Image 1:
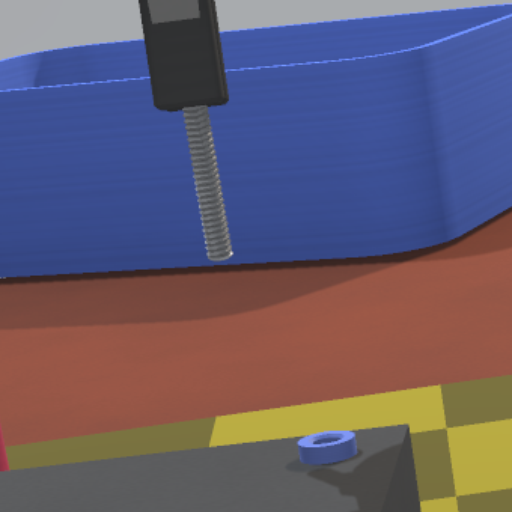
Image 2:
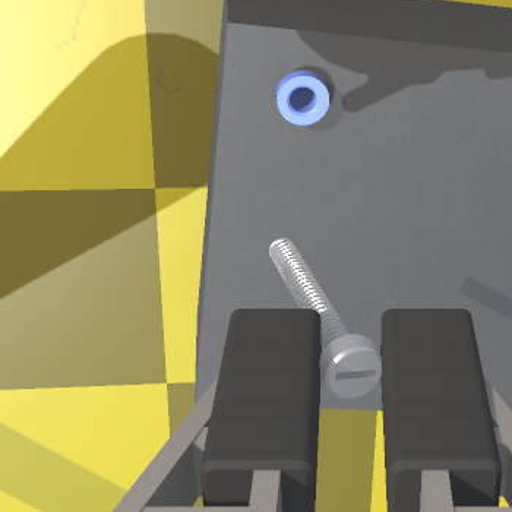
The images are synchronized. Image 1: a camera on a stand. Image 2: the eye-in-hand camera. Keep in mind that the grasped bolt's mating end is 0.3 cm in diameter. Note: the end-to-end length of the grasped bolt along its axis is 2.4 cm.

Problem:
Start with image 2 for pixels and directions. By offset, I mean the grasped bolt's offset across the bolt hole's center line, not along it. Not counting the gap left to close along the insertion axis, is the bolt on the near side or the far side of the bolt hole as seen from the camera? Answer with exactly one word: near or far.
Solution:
far

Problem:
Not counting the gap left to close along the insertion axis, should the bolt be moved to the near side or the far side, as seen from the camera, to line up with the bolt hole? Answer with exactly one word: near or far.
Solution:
near

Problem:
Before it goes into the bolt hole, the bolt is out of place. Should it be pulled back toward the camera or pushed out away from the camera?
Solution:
Pulled back

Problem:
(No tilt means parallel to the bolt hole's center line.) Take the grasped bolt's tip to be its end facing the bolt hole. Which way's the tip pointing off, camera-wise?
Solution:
Toward the camera.

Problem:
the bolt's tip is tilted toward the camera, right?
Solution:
yes

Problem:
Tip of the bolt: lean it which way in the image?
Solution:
Right

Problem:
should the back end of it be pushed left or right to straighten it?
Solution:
left

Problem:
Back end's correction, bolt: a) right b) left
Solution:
b

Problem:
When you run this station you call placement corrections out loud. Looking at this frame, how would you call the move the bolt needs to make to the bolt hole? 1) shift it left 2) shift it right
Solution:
2

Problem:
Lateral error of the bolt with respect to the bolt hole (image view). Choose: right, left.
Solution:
Left
